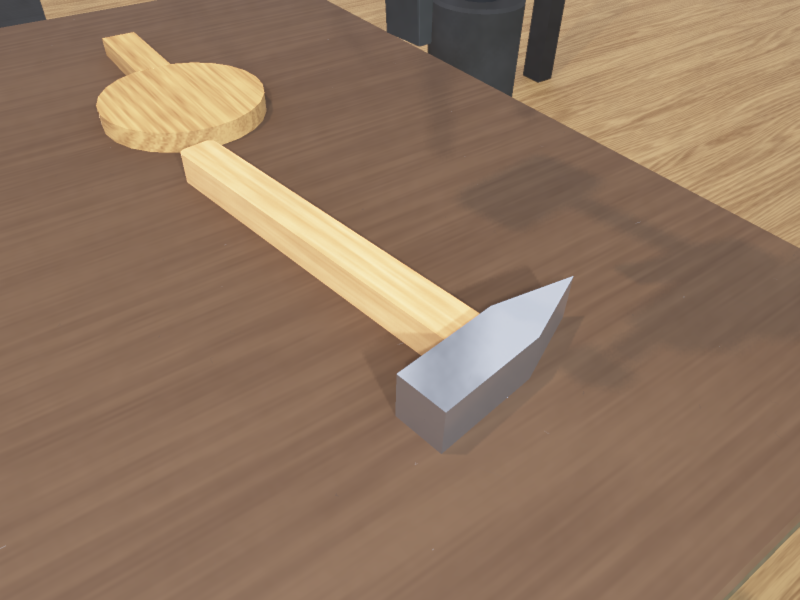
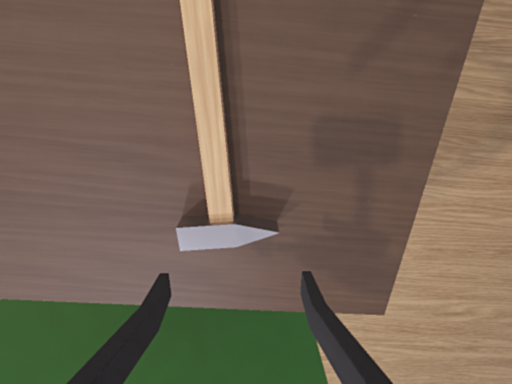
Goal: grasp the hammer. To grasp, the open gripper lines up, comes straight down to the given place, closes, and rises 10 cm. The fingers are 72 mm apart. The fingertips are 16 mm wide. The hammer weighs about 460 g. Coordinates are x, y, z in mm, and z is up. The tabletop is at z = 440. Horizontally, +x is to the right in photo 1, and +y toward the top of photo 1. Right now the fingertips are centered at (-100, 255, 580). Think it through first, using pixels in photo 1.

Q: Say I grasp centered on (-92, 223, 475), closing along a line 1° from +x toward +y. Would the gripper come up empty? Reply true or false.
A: Open fingertips: (405, 306) and (582, 307)
Their height above the table: 35 mm
Way in: clear.
Between the pads: nothing. They close 9 mm short of it.
Answer: true
